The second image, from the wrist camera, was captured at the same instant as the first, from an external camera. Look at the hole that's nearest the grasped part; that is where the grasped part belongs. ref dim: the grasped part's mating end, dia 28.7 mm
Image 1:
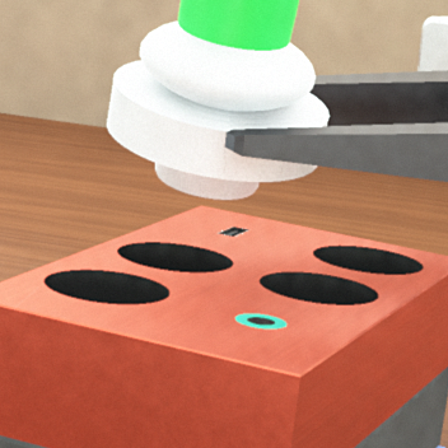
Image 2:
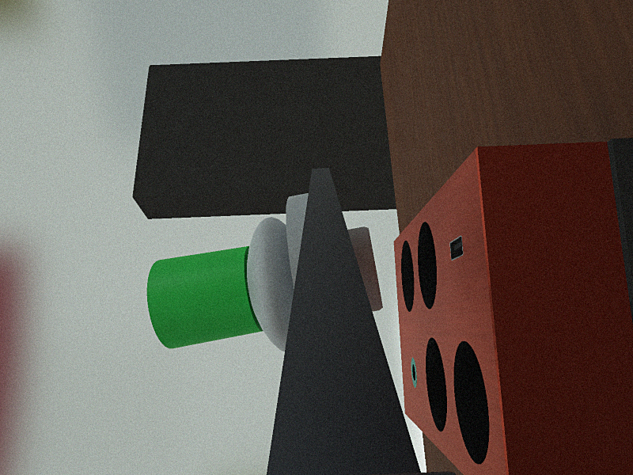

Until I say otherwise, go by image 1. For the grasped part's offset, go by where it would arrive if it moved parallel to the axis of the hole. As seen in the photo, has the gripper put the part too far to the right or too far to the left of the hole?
It has put it too far to the right.
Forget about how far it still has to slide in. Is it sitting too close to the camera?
No
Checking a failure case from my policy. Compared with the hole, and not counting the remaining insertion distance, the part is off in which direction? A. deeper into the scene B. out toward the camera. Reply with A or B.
A
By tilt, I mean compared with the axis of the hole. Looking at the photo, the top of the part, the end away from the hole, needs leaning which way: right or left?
left
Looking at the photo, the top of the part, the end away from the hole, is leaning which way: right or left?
right
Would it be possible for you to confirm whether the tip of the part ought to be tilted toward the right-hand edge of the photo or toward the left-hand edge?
It ought to be tilted toward the right-hand edge.
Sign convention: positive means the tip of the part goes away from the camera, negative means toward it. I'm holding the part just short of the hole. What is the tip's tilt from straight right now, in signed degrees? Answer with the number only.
9
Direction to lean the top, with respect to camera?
Away from the camera.
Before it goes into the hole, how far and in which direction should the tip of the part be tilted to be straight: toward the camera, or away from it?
9° toward the camera
